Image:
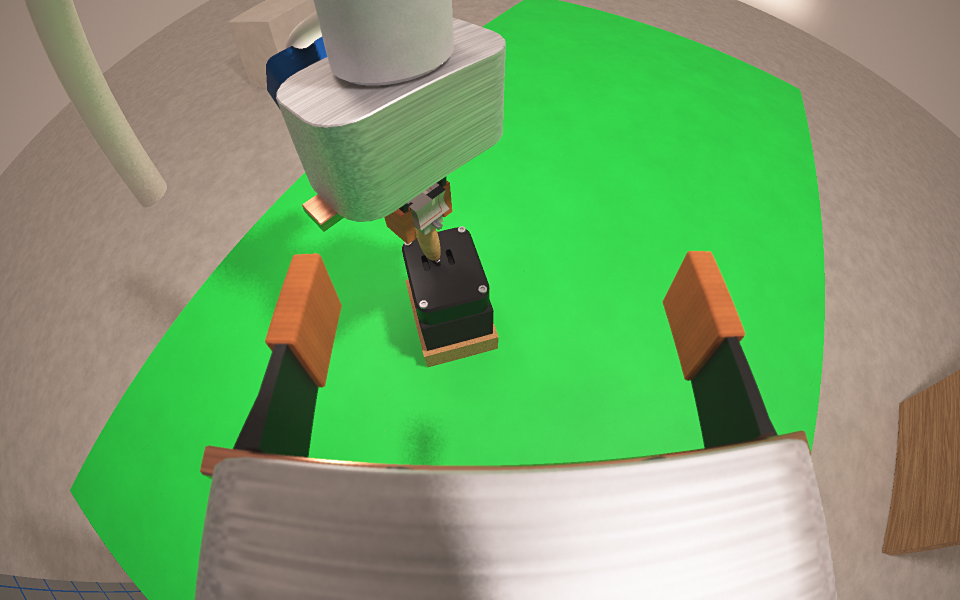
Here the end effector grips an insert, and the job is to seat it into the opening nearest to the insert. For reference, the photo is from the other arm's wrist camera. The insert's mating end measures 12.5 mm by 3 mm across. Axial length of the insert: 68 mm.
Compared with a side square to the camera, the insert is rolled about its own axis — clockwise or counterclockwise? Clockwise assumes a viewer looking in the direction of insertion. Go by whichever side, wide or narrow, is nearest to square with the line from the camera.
Counterclockwise
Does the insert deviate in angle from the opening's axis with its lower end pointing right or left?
Right
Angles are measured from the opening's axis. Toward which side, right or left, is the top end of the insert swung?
left
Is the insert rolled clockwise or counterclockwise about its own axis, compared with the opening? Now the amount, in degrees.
Counterclockwise, 29 deg
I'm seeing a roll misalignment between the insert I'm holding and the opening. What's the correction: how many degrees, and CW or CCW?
29° CW
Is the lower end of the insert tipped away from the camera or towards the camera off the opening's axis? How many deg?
Towards, 1 deg
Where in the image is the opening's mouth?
(425, 263)
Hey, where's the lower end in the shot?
(434, 261)
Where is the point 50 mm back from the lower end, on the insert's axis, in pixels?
(420, 211)
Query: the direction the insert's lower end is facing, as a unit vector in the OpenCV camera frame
[0.07, 0.50, 0.86]
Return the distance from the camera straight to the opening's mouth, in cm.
28.7 cm
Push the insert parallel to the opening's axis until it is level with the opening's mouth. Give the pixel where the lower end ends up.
(434, 261)
